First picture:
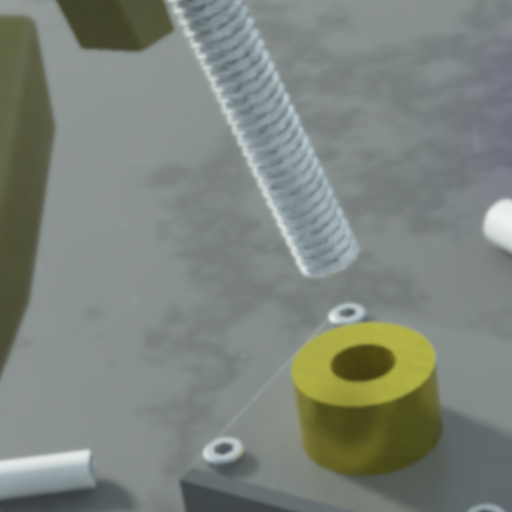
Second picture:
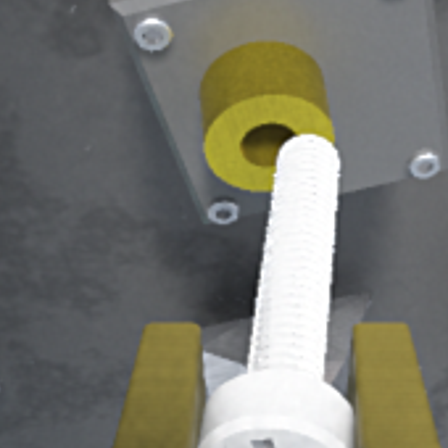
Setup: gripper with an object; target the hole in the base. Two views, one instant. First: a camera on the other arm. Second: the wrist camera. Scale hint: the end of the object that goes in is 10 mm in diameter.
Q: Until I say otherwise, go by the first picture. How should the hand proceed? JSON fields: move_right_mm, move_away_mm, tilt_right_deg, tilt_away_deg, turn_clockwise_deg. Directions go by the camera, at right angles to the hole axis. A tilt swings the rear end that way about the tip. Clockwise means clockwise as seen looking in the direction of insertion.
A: {"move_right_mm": 2.9, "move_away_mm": -9.9, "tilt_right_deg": 16, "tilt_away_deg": -1, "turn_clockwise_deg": 0}
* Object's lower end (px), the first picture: (330, 260)
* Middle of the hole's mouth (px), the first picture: (363, 362)
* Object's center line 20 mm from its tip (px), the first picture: (280, 155)
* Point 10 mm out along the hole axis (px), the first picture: (356, 308)
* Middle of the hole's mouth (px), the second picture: (269, 145)
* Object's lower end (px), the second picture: (308, 160)
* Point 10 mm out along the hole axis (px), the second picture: (275, 188)
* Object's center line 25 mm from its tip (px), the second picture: (297, 259)
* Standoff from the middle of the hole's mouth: 13.2 mm
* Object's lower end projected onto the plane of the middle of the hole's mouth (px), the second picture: (299, 103)
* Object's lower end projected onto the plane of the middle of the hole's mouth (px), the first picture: (340, 330)
